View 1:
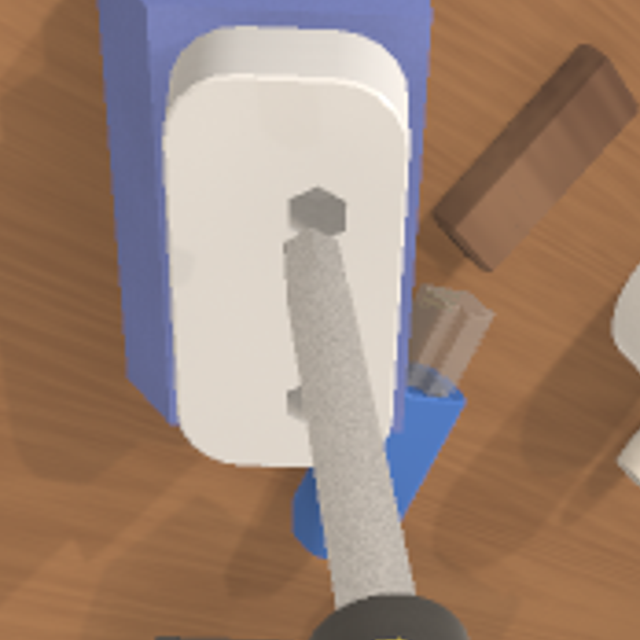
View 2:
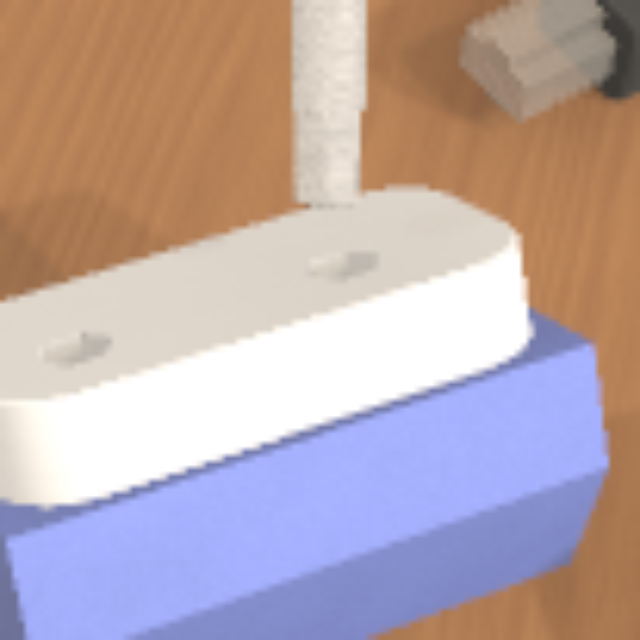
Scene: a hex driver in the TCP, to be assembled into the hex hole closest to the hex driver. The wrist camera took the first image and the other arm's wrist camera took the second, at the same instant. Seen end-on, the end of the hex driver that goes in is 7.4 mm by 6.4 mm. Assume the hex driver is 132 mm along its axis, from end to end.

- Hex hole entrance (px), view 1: (317, 215)
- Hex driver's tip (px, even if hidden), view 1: (310, 254)
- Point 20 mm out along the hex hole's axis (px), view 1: (314, 318)
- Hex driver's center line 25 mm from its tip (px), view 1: (332, 367)
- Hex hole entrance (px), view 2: (343, 265)
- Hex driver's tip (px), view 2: (326, 198)
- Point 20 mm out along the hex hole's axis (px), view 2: (314, 80)
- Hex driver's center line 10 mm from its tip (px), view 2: (327, 105)
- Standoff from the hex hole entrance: 7.3 mm
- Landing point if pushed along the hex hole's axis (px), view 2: (336, 264)
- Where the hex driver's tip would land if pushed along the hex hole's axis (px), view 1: (312, 217)
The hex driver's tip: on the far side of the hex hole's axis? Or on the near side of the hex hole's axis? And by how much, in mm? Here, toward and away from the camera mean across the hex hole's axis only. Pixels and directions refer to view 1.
Far side, 0.4 mm
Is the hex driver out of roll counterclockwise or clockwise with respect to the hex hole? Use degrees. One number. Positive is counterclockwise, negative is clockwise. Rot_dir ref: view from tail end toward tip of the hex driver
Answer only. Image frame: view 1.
1.4
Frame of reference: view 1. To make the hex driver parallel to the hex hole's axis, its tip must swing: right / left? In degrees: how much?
Right, 6.2°
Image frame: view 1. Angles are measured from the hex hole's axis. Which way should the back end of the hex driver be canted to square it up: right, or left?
It should be canted left.
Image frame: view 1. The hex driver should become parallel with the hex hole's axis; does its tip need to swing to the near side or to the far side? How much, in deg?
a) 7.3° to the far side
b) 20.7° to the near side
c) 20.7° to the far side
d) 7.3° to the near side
d
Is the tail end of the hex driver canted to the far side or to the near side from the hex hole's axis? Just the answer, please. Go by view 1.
Near side
